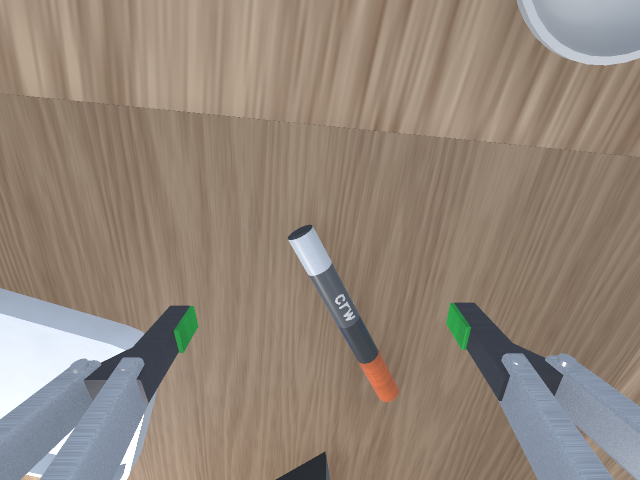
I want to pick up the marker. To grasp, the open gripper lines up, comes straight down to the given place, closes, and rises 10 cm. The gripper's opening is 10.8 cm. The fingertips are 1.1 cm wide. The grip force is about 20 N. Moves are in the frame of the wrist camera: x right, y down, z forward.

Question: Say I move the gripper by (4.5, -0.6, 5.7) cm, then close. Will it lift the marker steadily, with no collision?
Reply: Yes

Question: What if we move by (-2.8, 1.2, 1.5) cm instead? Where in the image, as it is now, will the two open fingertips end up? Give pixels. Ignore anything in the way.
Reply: (150, 333) and (374, 331)

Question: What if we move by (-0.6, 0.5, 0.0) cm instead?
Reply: (183, 327) and (434, 324)

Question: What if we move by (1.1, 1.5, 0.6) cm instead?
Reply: (226, 344) and (466, 342)

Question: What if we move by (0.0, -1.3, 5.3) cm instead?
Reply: (232, 273) and (410, 271)

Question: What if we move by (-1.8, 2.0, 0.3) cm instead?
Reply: (159, 361) and (404, 358)

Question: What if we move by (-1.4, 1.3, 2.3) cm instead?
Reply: (188, 329) and (400, 327)

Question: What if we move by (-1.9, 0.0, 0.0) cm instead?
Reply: (153, 316) and (403, 313)

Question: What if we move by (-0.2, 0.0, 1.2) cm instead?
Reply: (202, 309) and (432, 306)
